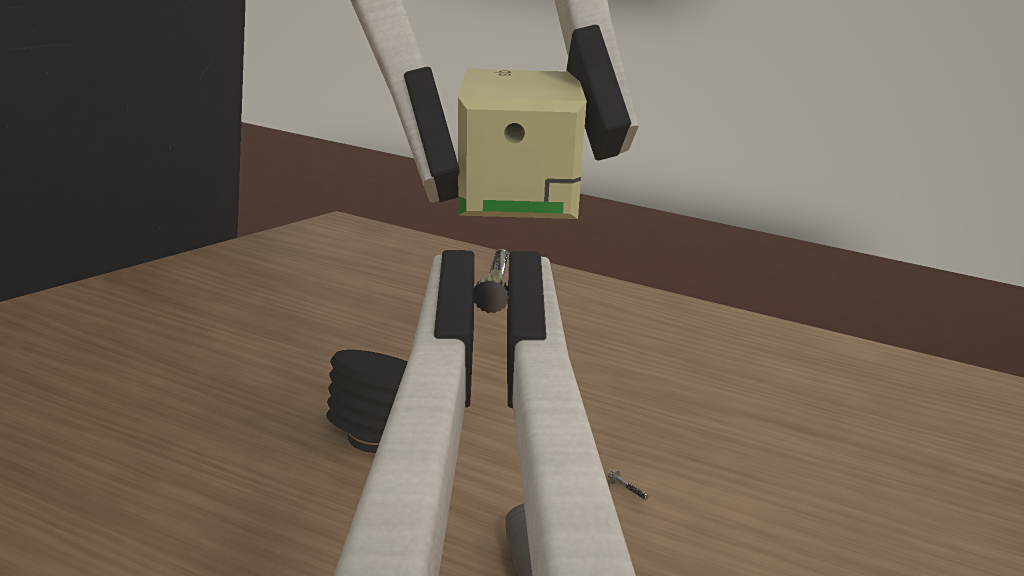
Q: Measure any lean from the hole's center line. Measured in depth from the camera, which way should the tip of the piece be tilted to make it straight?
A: Toward the camera
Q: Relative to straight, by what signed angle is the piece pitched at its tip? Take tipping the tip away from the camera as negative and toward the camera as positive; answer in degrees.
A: -2°
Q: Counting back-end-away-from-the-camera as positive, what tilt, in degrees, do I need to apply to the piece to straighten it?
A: 2 degrees
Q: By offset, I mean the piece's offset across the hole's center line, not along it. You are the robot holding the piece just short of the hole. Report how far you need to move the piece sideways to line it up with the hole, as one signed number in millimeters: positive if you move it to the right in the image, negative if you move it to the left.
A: +2.0 mm
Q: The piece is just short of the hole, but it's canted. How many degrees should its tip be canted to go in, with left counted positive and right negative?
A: +5°
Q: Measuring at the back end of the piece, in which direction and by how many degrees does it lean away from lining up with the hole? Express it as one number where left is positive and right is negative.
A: +5°
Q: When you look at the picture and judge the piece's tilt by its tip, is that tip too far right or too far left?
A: The tip is too far right.
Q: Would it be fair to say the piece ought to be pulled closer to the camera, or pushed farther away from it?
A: pulled
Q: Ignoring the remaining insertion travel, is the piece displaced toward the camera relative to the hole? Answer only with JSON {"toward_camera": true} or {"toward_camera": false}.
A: {"toward_camera": false}
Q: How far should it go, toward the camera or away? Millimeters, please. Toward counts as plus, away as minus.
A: +26.4 mm
